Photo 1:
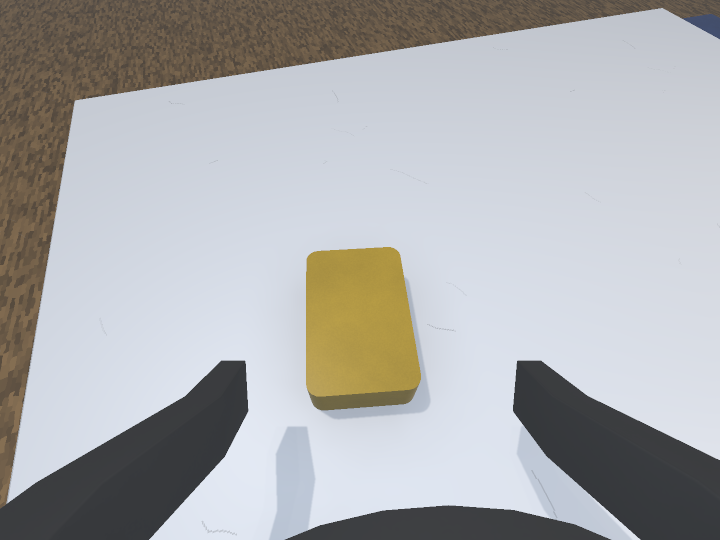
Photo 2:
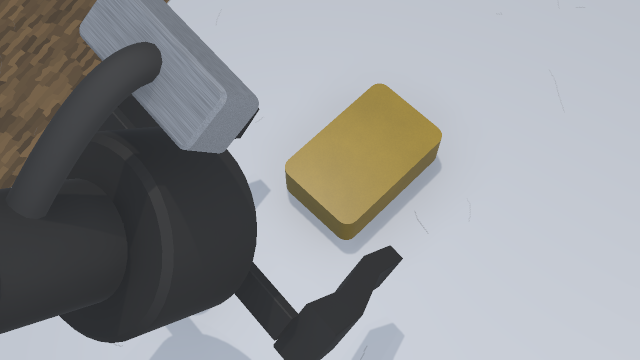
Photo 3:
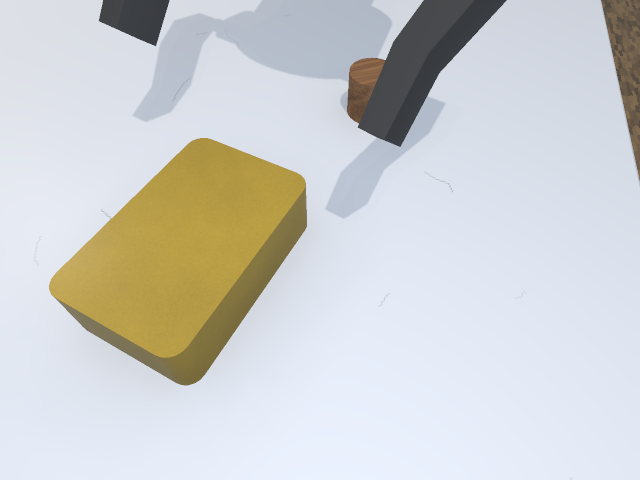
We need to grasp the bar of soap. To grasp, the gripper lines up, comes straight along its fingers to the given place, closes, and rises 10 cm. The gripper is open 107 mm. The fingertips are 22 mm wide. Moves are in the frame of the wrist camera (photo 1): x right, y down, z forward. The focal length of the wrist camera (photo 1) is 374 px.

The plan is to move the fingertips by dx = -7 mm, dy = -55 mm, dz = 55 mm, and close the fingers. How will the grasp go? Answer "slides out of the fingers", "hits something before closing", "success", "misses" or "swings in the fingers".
misses

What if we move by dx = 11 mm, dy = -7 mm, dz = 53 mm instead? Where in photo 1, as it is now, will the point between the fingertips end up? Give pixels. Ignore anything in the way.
(396, 343)

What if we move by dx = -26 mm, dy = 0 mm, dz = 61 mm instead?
(328, 352)

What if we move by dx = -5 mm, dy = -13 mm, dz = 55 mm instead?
(366, 331)

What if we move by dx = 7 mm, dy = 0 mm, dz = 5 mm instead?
(397, 382)

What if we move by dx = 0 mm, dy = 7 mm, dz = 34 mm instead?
(377, 379)

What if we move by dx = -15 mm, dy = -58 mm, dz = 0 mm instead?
(344, 240)

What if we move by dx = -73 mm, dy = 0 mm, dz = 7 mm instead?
(204, 381)
